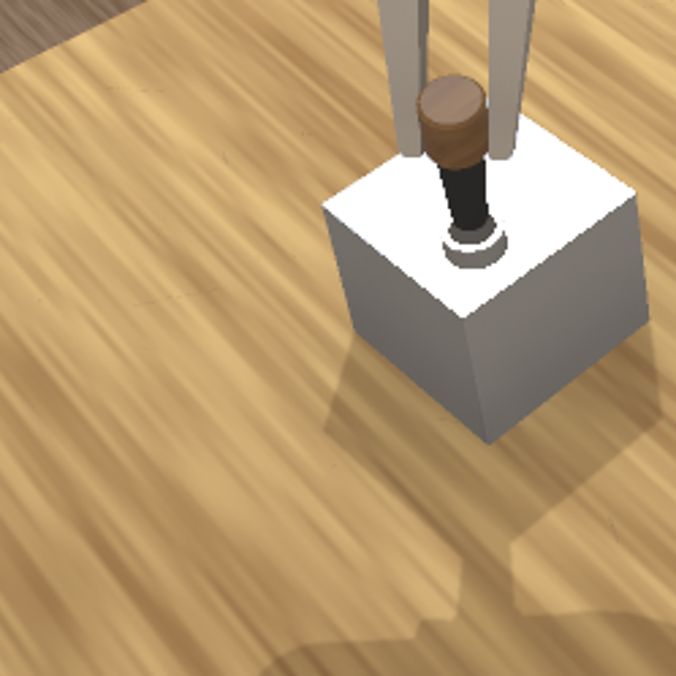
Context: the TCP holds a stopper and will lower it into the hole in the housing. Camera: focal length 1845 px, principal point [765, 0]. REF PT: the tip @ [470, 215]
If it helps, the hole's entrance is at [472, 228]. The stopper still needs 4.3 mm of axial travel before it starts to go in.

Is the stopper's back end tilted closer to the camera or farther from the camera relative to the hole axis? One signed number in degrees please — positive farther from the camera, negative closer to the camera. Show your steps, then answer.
If it were straight, the stopper would be seen about 46° from end-on
It's seen about 35° from end-on
Its back end leans 46 - 35 = 11° closer to the camera, so its tip points farther from the camera
Answer: -11
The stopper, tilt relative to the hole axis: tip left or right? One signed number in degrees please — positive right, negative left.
-1
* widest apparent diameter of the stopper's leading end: 38 px
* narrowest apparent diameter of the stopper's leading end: 30 px
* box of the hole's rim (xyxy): [448, 211, 496, 245]
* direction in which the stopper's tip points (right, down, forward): [-0.03, 0.65, 0.76]
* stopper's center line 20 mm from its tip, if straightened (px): [458, 155]
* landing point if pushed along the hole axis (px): [472, 228]
